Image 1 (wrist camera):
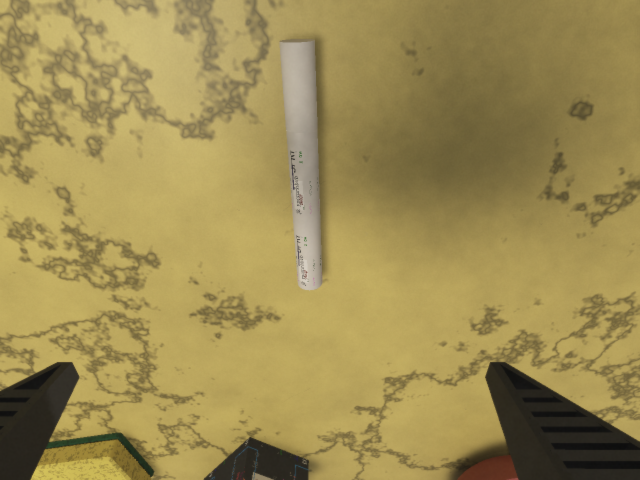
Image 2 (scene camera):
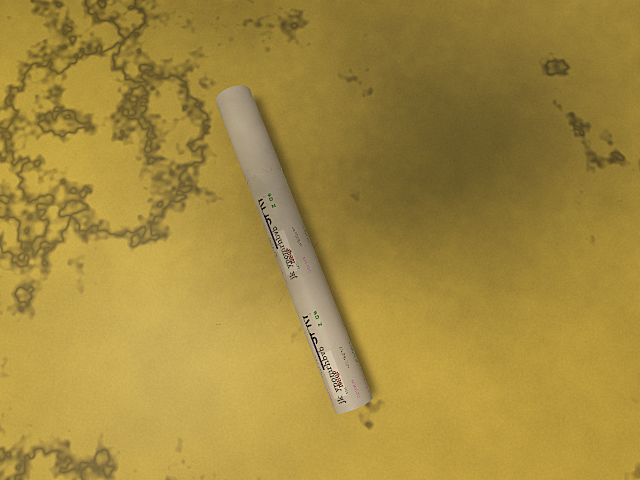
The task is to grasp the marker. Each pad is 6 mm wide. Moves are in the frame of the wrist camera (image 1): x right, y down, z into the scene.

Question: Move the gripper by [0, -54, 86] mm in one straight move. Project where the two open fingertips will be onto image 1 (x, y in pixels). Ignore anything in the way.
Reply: [190, 193] and [409, 192]

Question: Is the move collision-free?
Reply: Yes.
